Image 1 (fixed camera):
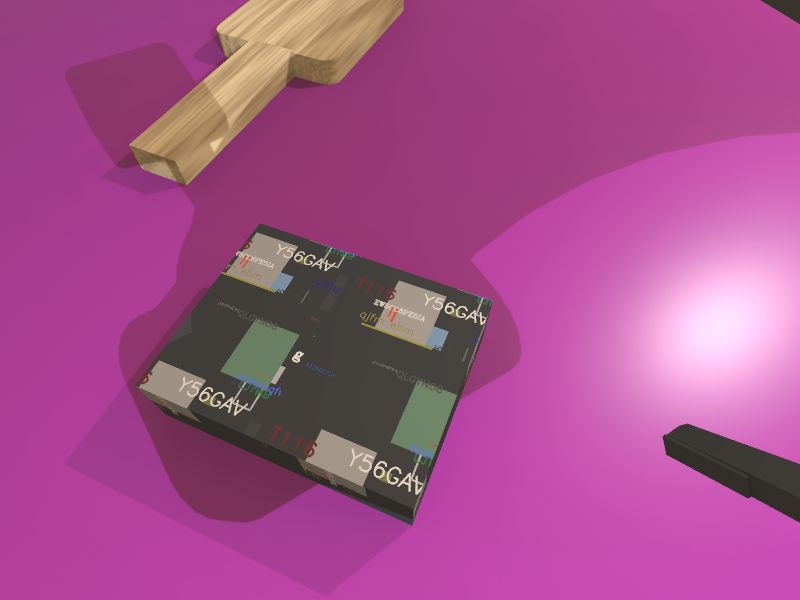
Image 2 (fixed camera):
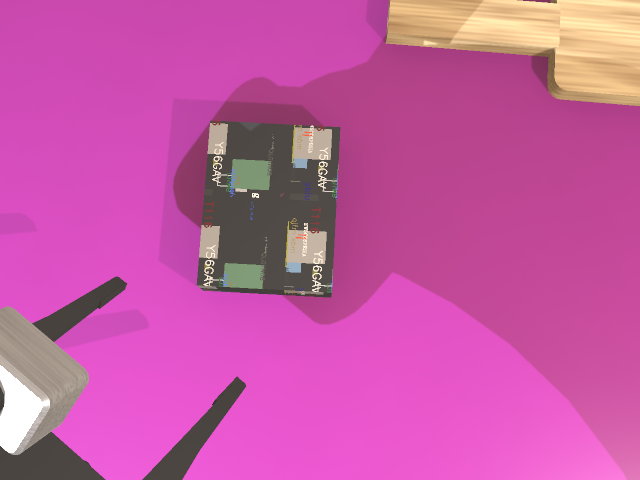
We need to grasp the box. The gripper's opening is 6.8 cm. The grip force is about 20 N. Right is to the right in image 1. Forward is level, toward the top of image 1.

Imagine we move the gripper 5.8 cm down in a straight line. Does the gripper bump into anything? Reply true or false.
true
